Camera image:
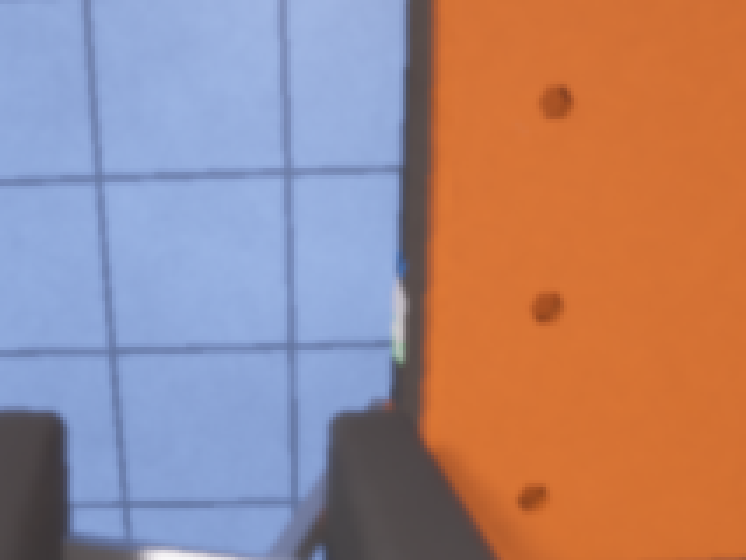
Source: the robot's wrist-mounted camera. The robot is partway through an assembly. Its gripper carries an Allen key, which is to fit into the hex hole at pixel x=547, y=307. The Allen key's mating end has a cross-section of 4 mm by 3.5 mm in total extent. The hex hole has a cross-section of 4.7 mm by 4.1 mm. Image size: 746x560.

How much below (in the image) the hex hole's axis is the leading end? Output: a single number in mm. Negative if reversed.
11.0

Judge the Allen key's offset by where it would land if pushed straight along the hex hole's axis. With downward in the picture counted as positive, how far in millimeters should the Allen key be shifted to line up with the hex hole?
-11.0 mm

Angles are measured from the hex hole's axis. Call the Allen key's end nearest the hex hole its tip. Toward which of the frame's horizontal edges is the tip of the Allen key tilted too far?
Toward the bottom edge

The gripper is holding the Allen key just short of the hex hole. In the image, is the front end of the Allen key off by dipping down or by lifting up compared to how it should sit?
down

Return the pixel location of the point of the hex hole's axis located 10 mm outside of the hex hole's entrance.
[567, 327]

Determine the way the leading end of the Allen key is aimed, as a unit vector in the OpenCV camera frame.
[0.31, -0.15, 0.94]

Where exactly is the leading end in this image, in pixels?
[380, 411]

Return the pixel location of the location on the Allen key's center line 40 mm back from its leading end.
[304, 533]

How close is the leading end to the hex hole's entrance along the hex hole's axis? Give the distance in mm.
7.3 mm

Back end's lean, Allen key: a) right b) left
b

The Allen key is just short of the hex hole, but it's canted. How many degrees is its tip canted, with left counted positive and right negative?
-15°

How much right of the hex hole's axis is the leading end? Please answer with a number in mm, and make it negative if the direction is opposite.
-21.3

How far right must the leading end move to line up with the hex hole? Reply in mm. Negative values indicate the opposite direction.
21.3
